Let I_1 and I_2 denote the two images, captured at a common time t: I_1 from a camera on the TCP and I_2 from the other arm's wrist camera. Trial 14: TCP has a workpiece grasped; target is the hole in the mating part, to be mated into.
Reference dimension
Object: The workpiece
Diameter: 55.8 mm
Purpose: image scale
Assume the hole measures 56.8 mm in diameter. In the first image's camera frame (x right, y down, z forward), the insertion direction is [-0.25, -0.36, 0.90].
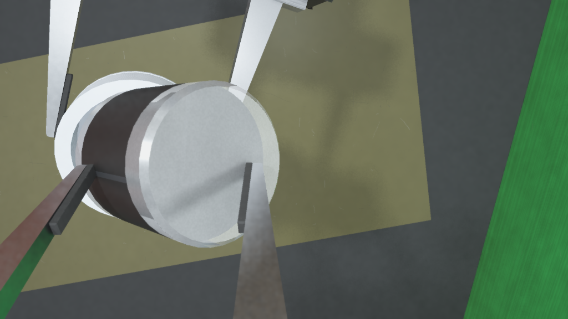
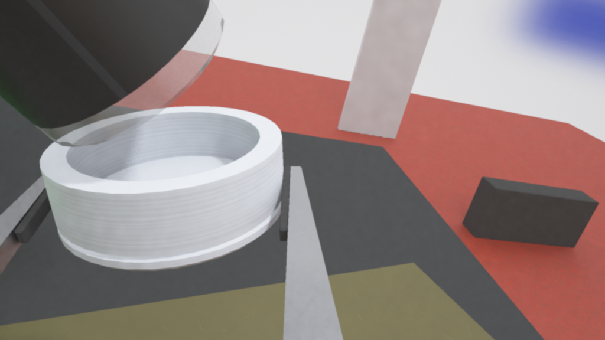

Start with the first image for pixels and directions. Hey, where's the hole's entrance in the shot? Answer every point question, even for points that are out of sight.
[136, 153]
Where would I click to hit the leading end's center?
[142, 155]
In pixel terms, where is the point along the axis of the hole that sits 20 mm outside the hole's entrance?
[133, 169]
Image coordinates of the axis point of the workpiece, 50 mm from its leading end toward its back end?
[209, 163]
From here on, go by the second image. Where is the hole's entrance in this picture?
[167, 140]
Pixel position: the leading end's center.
[139, 73]
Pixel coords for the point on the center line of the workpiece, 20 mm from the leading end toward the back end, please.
[85, 11]
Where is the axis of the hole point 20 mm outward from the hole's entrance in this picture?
[157, 75]
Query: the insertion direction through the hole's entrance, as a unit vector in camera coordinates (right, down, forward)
[0.02, 0.91, 0.42]
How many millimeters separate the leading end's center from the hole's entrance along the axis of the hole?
23 mm
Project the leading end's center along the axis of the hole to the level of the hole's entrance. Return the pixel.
[152, 150]
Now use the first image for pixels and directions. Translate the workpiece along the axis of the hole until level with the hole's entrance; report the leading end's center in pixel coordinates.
[144, 138]
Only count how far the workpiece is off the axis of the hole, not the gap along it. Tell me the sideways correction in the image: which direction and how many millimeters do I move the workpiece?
Left, 3 mm
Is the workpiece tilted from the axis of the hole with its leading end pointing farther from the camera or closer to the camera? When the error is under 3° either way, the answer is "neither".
farther
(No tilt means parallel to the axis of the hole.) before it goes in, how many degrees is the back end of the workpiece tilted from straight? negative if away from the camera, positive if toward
+20°
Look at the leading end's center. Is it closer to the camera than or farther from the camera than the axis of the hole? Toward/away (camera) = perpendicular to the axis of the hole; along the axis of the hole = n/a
closer
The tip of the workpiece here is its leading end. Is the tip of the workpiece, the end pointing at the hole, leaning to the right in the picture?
No
